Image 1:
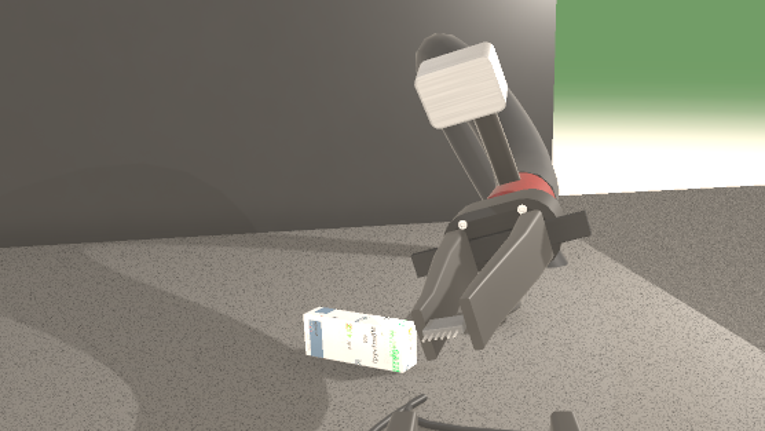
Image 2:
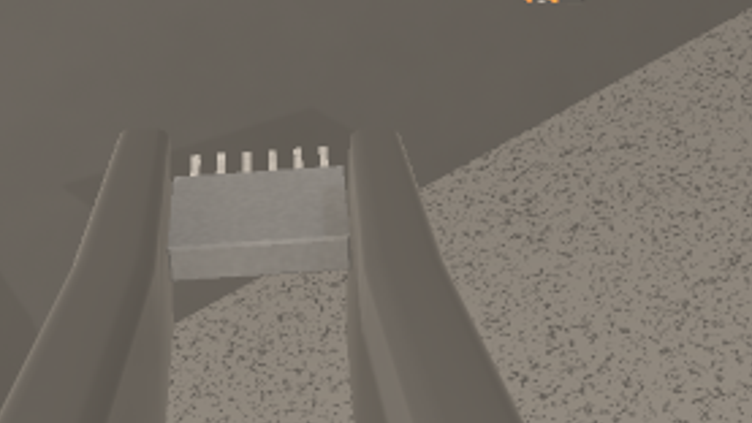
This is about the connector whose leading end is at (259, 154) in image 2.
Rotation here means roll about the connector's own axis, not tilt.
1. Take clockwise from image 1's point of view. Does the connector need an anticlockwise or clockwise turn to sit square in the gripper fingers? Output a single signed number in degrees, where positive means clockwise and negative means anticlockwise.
-4
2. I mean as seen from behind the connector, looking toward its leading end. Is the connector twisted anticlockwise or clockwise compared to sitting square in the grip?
anticlockwise
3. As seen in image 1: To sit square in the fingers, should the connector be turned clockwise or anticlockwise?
anticlockwise
